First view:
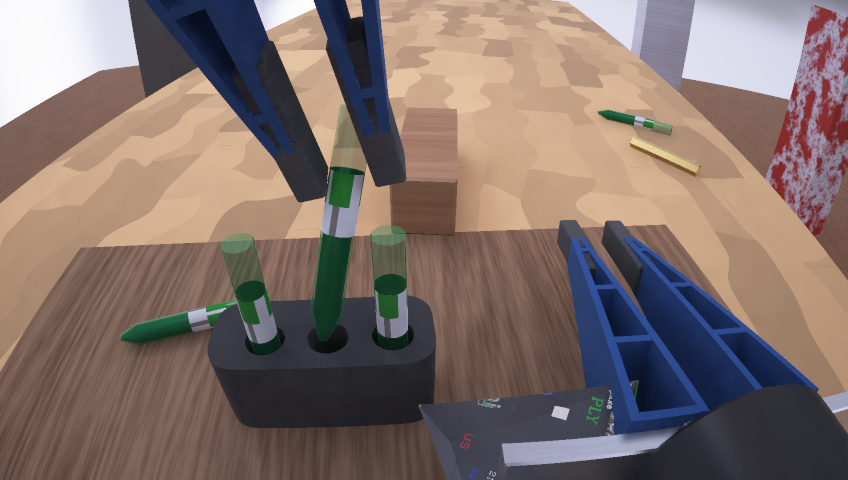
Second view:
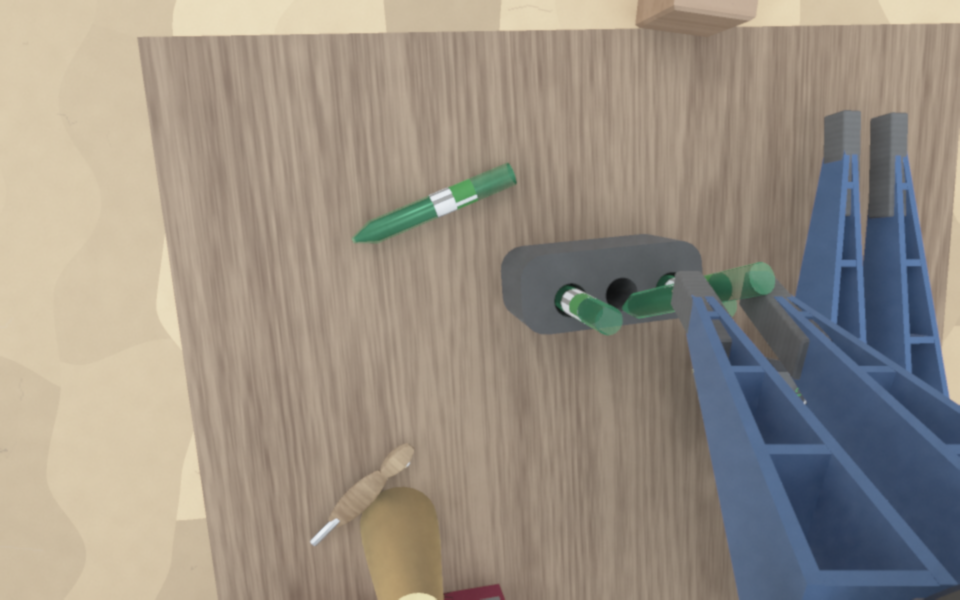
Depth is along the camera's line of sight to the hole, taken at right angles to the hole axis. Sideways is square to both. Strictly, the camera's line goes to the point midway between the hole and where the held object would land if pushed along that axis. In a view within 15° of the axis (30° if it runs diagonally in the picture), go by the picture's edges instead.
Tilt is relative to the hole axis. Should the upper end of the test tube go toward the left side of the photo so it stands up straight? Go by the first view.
Yes

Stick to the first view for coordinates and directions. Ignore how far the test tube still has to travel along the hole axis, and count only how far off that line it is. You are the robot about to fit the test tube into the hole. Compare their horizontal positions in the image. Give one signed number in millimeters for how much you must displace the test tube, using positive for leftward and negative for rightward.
-1.4 mm

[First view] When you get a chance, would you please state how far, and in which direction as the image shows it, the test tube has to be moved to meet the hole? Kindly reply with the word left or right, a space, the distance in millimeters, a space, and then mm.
right 1.4 mm

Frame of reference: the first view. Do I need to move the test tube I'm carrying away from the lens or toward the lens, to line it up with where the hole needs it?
I need to move it away from the lens.

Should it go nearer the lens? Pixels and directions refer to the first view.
No

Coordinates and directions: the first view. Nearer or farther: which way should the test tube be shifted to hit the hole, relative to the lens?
Farther

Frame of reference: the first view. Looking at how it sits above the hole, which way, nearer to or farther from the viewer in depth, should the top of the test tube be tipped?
Toward the viewer
